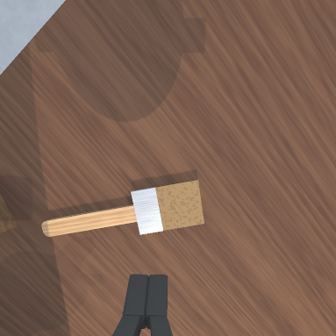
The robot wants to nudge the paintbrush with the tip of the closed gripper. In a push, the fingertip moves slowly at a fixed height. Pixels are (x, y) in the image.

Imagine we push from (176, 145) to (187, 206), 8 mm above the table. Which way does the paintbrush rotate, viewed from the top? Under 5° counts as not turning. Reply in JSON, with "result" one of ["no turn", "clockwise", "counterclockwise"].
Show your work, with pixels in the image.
In the image, it goes mostly down.
The center of mass is at (137, 212).
The push's line passes right of the center of mass.
Pushing down, right of the center of mass, turns it clockwise.
Answer: {"result": "clockwise"}
